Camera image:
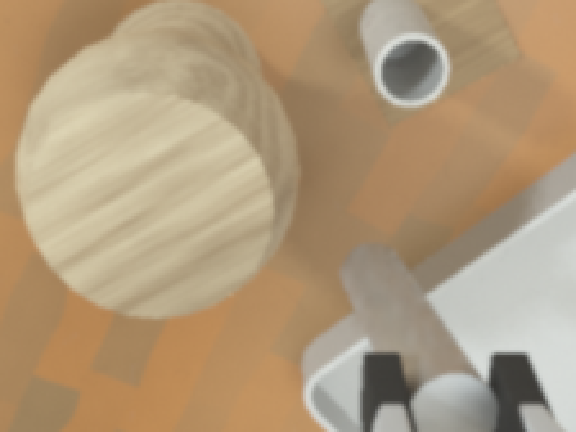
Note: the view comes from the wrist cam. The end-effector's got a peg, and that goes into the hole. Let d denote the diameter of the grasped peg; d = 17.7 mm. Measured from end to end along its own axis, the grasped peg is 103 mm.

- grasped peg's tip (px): (371, 272)
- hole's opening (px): (412, 71)
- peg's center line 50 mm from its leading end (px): (403, 328)
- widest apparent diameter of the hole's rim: 66 px
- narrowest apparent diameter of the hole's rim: 61 px
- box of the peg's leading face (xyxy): [341, 242, 401, 301]
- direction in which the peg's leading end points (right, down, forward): [-0.05, -0.29, 0.96]
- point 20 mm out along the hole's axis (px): (421, 92)
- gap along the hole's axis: 3.46 cm
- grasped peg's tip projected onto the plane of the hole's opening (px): (361, 222)
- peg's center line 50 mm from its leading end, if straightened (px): (390, 365)
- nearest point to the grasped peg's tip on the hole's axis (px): (428, 108)
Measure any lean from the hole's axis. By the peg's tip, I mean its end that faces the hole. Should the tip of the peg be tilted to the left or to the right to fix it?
The tip should be tilted to the right.
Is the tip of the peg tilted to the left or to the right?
The tip is tilted to the left.
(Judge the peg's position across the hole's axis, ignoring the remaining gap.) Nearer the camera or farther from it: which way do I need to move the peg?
Nearer the camera.
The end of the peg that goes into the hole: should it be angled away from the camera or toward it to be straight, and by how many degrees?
Toward the camera, 10.0°
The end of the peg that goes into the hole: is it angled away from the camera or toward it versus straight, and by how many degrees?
Away from the camera, 10.0°
